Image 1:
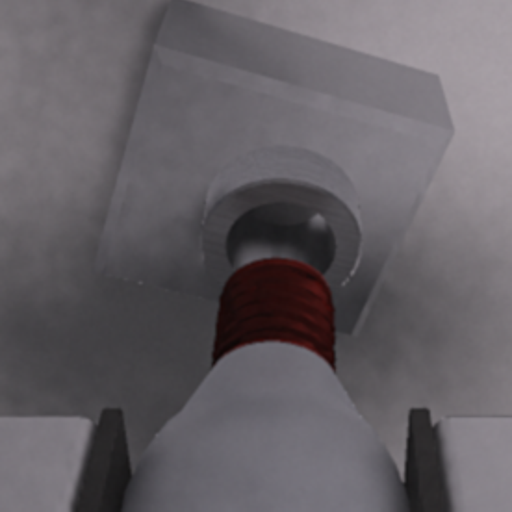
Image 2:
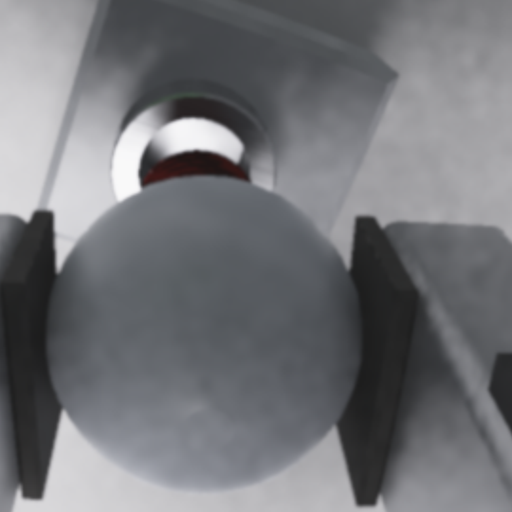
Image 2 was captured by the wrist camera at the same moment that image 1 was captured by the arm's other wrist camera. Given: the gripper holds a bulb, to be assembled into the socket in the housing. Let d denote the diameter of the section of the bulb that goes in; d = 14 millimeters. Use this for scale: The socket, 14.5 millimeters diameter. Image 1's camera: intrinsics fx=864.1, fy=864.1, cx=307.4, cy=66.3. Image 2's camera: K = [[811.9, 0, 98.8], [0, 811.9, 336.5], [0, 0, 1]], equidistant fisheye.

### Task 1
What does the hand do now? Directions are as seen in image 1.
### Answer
It's lined up and straight, so push it straight in.
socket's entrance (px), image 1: [280, 247]
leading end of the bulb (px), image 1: [276, 299]
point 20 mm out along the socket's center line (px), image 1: [275, 365]
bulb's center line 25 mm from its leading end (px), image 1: [268, 483]
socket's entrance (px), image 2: [193, 174]
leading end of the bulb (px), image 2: [197, 202]
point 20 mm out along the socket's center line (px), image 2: [197, 238]
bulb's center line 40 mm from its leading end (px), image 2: [206, 405]
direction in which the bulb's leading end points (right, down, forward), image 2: [0.09, -0.51, 0.85]
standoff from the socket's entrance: 9.7 mm
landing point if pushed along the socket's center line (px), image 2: [195, 174]
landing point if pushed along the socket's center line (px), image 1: [279, 247]
